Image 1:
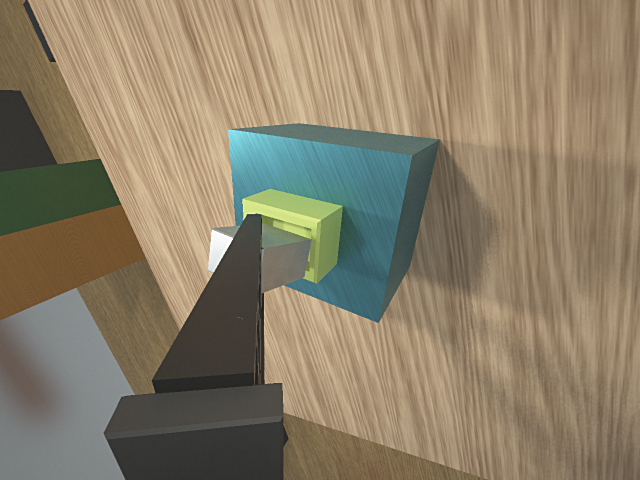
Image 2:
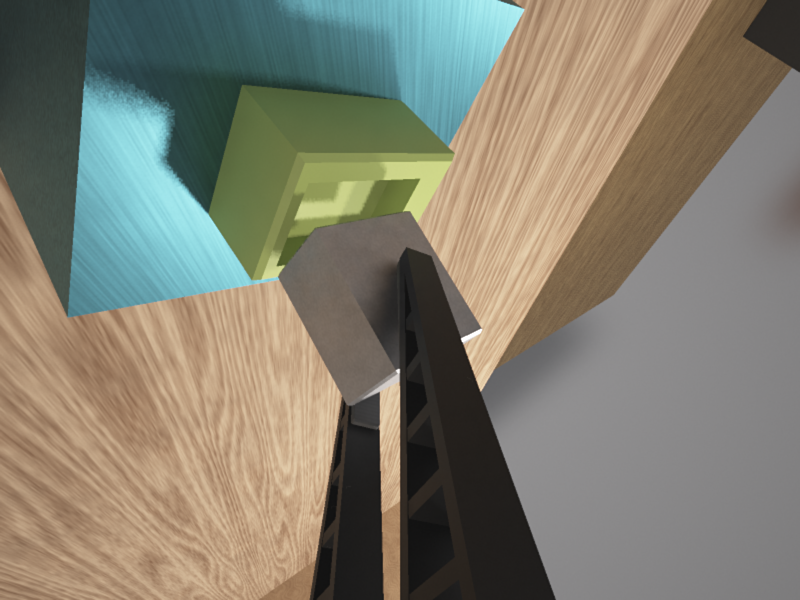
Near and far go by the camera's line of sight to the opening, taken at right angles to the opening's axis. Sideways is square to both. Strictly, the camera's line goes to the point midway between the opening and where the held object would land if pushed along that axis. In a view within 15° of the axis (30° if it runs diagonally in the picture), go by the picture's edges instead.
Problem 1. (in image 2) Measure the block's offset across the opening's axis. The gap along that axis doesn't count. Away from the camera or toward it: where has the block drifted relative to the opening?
Toward it

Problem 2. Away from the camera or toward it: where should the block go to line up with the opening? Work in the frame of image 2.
Away from it

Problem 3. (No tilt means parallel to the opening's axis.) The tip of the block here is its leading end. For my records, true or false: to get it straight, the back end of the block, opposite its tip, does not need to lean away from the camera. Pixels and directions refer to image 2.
True

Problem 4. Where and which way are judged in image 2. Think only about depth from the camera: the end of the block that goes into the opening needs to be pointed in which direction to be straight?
Away from the camera

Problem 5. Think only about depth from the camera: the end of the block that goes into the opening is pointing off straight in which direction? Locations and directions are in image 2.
Toward the camera

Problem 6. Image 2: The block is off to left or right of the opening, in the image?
Left

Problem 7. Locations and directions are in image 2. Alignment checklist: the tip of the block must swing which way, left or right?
left

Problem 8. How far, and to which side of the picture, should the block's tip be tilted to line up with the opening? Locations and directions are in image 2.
8° to the left

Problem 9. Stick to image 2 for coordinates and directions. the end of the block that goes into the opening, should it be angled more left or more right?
left
